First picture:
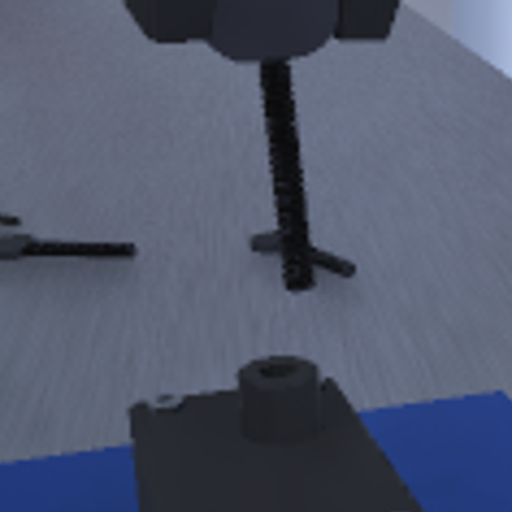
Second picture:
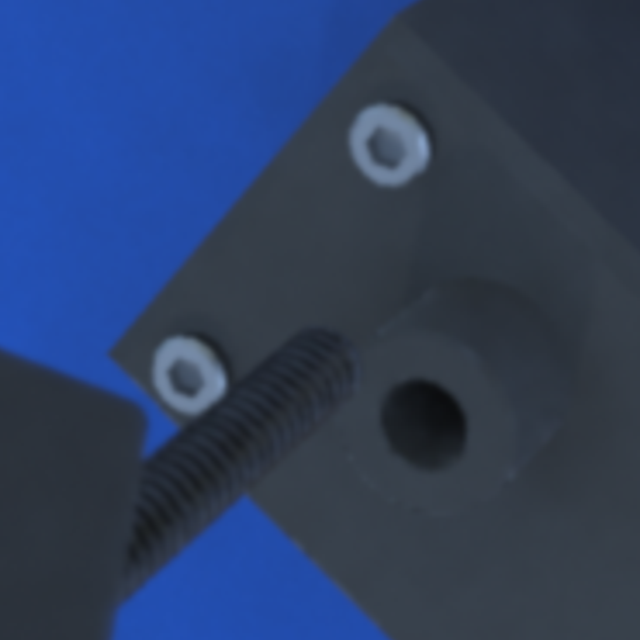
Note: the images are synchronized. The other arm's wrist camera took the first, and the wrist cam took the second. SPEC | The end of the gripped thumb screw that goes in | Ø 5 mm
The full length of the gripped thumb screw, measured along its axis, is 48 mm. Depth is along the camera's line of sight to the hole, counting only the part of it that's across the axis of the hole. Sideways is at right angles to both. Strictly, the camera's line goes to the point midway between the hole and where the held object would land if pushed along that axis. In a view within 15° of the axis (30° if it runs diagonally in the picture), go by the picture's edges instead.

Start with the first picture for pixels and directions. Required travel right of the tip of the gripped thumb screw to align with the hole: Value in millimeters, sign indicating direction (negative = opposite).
-4

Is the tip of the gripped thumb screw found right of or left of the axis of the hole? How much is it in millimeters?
Right, 4 mm

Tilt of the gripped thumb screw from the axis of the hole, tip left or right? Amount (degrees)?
Right, 3°

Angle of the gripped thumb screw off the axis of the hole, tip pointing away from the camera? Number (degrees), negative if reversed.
1

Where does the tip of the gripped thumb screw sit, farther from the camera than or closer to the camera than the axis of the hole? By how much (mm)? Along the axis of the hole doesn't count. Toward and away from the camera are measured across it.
Farther, 7 mm
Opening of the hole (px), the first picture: x=278, y=369
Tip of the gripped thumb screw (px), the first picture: x=300, y=287
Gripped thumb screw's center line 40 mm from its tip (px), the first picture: x=268, y=15
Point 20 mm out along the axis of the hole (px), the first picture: x=270, y=239
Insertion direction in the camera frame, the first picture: [0.02, 0.94, 0.34]
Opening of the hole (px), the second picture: x=422, y=425
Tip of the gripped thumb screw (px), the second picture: x=326, y=363
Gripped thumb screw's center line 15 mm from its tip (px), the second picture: x=193, y=478
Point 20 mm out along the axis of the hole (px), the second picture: x=273, y=563
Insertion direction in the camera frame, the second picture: [0.38, -0.26, 0.89]
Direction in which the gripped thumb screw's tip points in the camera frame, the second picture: [0.41, -0.30, 0.86]
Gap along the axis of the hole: 10 mm
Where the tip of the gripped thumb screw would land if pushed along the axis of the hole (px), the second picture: x=401, y=301
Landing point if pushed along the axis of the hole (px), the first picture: x=303, y=351
